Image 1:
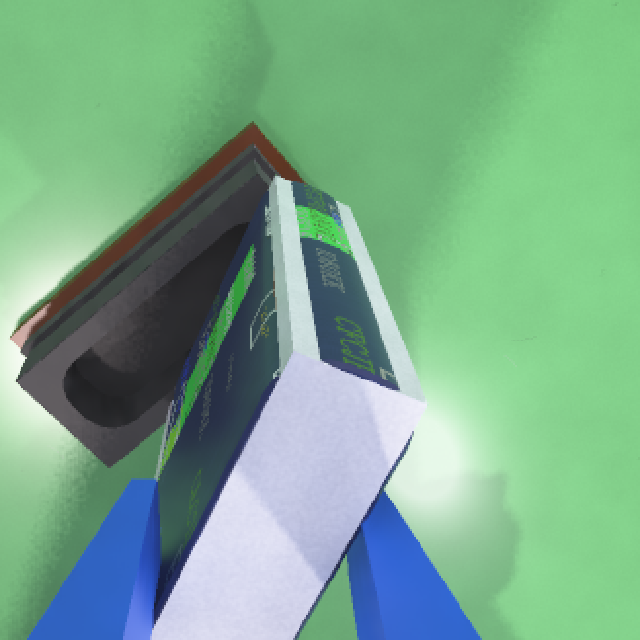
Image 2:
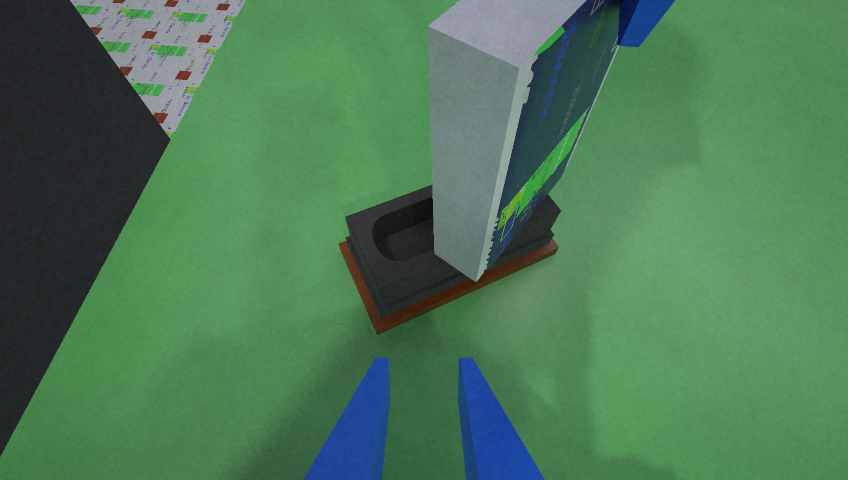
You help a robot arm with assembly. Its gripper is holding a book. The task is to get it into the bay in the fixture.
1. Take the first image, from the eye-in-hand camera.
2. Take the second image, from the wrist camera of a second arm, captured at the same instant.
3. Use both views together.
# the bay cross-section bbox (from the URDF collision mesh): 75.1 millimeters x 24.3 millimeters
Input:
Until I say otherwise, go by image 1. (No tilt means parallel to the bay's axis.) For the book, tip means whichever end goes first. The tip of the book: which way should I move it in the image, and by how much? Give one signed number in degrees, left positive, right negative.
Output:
3.1°
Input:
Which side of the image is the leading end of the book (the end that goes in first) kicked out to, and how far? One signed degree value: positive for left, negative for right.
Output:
-3.1°
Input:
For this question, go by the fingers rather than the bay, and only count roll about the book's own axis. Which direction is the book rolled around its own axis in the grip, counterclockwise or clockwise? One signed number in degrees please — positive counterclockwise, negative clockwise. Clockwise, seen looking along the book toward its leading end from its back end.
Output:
-23.7
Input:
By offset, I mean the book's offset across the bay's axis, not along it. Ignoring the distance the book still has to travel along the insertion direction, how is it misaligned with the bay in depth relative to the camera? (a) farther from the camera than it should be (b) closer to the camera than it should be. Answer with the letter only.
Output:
b
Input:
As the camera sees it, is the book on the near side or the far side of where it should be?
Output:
the near side
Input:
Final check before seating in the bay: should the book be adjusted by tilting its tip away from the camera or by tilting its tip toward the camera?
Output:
It should be adjusted by tilting its tip 2.2° away from the camera.
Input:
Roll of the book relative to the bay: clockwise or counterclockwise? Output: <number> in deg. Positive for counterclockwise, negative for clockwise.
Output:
+25.5
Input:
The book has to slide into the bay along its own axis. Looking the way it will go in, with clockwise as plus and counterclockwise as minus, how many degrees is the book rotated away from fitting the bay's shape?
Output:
-25.5°
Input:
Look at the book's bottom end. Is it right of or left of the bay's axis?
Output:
right
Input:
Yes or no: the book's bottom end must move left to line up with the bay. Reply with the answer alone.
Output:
yes
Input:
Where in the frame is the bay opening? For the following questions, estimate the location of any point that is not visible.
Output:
(179, 328)
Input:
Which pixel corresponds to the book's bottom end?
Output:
(256, 309)
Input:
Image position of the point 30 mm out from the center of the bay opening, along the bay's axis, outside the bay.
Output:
(175, 378)
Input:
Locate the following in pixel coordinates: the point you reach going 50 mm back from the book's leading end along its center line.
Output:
(256, 407)
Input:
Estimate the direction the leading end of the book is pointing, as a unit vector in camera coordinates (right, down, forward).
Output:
[0.00, -0.32, 0.95]
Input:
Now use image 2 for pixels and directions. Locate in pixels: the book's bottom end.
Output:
(505, 206)
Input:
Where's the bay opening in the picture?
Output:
(454, 213)
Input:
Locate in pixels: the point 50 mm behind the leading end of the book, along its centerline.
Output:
(527, 120)
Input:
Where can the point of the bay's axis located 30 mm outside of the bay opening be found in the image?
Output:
(462, 168)
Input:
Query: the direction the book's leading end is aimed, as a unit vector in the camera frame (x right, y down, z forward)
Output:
[0.04, 0.48, 0.88]
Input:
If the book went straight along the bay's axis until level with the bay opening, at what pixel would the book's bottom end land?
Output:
(503, 211)
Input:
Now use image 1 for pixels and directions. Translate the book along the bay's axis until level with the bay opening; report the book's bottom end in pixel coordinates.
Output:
(255, 304)
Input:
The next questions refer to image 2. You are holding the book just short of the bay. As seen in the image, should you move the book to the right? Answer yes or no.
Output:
No
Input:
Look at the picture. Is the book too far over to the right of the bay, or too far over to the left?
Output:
right
